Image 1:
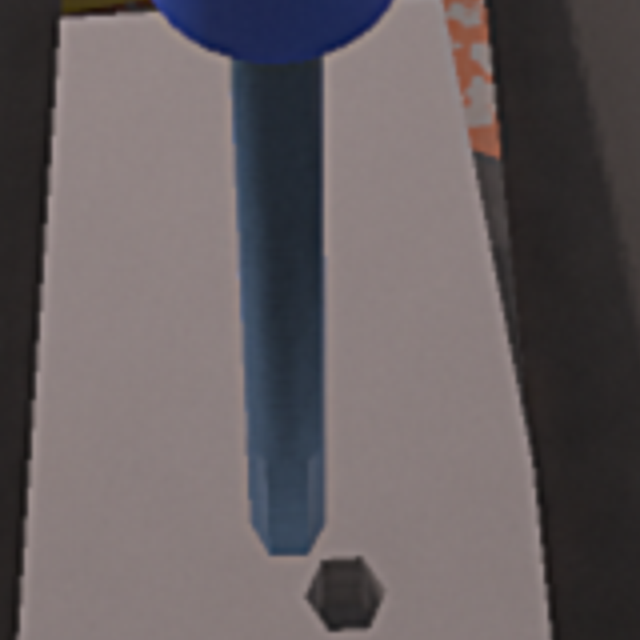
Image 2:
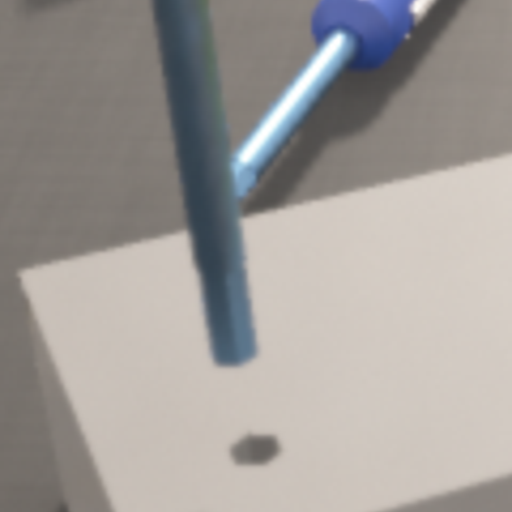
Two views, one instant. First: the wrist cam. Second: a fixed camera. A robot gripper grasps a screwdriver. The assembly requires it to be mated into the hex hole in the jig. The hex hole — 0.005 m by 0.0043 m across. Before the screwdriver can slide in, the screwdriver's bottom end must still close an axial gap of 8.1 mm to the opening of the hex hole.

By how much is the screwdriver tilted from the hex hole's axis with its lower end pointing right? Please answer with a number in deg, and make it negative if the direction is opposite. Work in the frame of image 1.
0

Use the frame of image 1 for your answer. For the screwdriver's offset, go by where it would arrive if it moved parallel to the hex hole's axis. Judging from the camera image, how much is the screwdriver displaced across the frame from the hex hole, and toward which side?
3 mm toward the left
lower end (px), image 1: (288, 524)
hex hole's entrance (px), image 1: (345, 593)
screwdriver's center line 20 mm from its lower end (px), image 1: (283, 319)
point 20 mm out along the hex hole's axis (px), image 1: (348, 401)
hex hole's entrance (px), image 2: (255, 449)
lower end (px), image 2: (234, 355)
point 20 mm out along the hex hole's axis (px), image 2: (229, 263)
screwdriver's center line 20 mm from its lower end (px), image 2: (204, 161)
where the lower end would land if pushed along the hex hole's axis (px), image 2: (245, 428)
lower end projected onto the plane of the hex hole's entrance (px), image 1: (289, 598)
